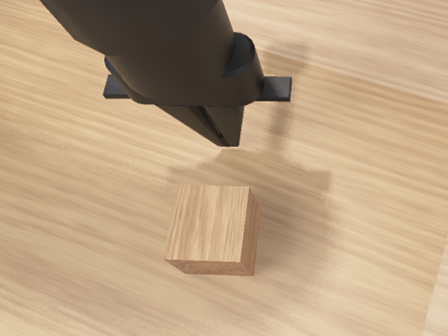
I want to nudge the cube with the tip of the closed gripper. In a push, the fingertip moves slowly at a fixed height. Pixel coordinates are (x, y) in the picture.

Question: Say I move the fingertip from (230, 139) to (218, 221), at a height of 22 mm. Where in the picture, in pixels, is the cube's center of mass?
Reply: (216, 231)

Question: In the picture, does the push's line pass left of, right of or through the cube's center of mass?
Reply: Through it

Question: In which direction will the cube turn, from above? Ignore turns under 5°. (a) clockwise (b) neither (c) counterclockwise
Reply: b
